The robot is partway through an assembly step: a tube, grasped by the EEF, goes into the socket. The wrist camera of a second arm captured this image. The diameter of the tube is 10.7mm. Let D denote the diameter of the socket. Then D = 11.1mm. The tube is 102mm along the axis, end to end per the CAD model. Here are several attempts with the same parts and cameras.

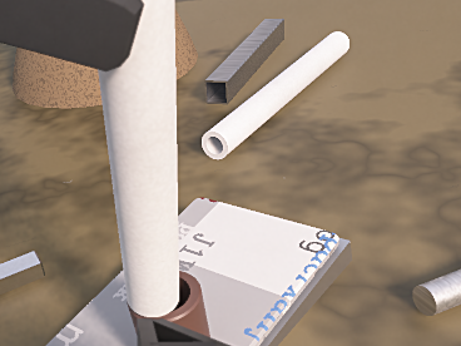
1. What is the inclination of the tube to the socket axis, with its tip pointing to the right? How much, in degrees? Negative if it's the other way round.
-7
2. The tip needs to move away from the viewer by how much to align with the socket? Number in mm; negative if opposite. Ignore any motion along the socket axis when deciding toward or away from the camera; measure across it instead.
1.1

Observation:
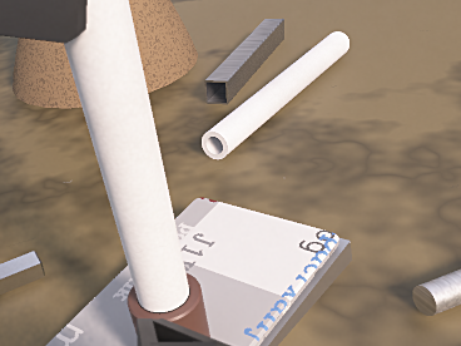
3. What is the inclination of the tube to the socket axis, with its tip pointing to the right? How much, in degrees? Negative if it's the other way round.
0
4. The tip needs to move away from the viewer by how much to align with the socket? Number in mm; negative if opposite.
0.0

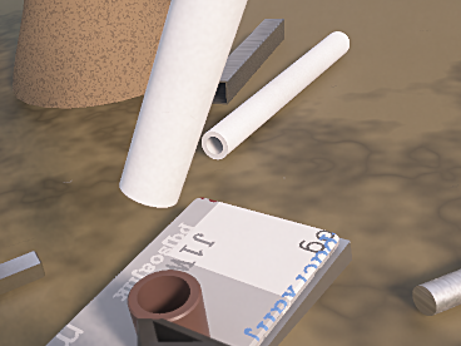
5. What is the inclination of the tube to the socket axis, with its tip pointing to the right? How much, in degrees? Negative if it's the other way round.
-28
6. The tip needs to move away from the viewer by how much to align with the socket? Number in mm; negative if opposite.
1.4

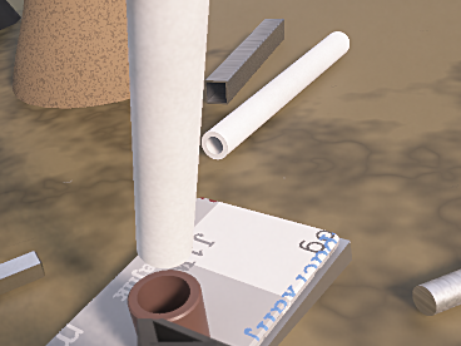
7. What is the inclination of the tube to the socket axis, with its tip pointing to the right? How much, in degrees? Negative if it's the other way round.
-9
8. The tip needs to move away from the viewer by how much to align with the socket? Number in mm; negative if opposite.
0.6

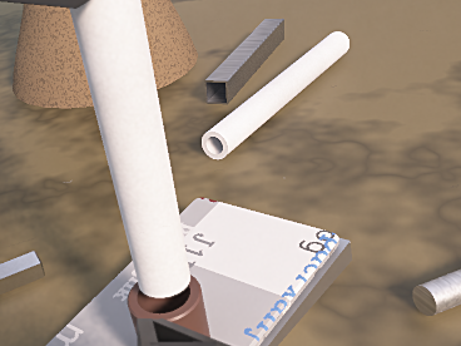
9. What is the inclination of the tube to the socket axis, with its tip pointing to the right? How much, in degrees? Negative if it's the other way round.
-1
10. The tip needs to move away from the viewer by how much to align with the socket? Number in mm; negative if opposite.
-1.3

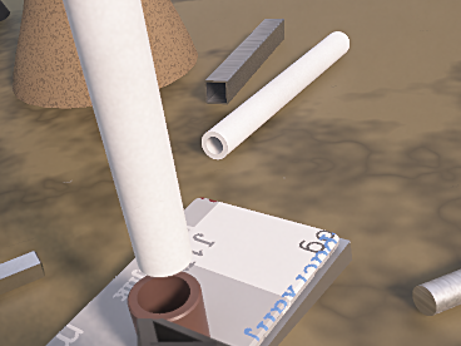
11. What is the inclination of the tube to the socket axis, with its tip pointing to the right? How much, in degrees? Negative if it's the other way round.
0
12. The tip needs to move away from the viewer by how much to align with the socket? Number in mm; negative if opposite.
1.9
